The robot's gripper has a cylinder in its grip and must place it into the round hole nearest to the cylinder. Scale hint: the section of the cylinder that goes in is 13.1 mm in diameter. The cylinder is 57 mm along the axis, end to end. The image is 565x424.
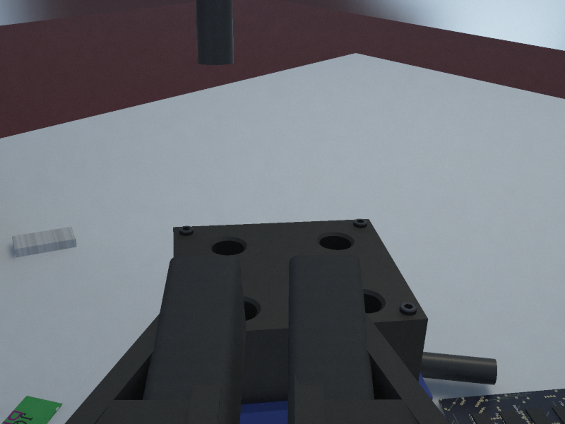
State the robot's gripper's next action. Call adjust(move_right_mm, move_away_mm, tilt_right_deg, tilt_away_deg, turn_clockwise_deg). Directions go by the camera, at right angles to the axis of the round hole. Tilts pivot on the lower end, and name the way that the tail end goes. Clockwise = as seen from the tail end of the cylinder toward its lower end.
adjust(4.1, -1.7, 1, -8, 0)
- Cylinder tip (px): (215, 63)
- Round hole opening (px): (228, 245)
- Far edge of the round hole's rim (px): (227, 238)
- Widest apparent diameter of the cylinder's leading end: 36 px
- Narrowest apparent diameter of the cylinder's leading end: 3 px
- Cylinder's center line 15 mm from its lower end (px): (214, 20)
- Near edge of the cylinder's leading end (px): (215, 64)
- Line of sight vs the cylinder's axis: 85 deg
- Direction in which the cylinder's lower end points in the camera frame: [0.00, 0.95, 0.31]
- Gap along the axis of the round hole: 75 mm
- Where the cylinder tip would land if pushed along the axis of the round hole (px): (217, 243)
